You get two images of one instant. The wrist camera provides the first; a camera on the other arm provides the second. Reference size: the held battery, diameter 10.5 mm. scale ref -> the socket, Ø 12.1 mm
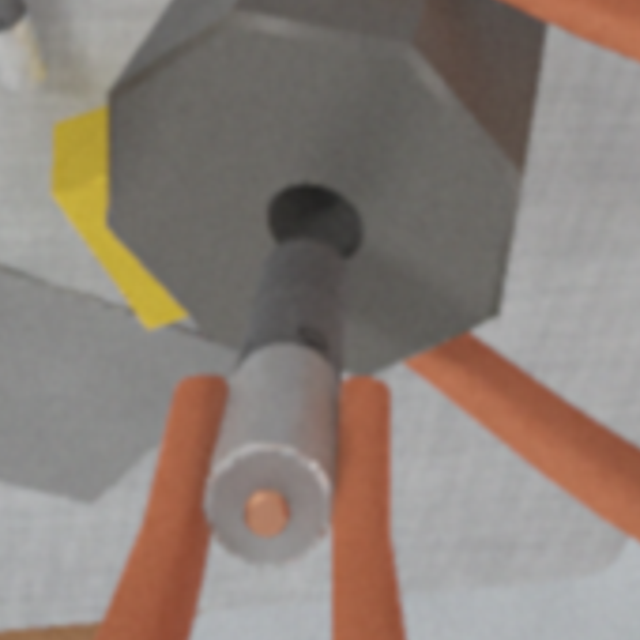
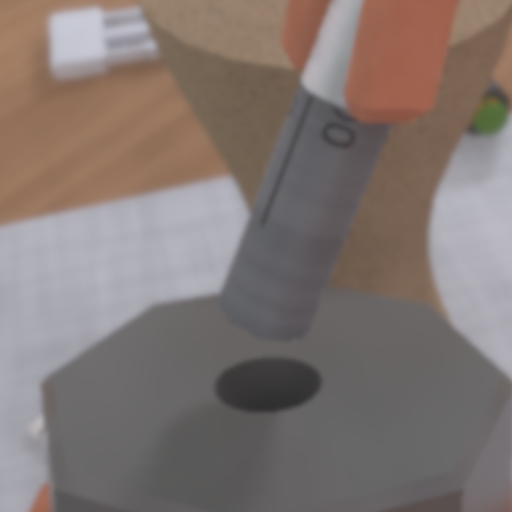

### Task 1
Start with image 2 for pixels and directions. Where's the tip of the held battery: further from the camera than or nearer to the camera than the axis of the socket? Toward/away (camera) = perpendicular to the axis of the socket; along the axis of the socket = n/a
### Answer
Nearer

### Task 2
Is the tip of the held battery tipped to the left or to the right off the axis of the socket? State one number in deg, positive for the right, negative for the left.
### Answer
-21

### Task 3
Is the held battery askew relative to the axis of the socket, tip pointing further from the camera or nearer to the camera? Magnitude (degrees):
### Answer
3 degrees further

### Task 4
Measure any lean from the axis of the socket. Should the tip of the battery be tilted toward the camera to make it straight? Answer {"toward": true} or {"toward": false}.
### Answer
{"toward": true}

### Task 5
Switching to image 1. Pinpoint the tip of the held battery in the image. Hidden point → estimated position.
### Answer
(304, 281)

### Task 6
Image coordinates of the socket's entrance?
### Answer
(314, 224)

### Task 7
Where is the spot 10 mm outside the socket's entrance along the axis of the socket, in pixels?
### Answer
(293, 282)

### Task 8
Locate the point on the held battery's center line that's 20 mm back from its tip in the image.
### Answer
(290, 365)

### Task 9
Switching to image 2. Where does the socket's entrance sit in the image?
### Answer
(268, 383)

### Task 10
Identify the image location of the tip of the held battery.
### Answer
(262, 316)

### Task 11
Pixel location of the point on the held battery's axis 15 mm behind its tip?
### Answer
(310, 193)

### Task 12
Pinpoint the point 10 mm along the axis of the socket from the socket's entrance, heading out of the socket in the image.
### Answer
(266, 300)

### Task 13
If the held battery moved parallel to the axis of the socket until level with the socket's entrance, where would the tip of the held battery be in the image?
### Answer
(264, 389)

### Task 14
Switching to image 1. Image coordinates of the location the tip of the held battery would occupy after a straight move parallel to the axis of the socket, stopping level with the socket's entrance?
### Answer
(322, 231)

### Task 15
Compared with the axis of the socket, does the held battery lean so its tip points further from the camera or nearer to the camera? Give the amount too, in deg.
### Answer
21 degrees further

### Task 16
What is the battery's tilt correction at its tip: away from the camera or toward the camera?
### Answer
The tip needs 21° toward the camera.
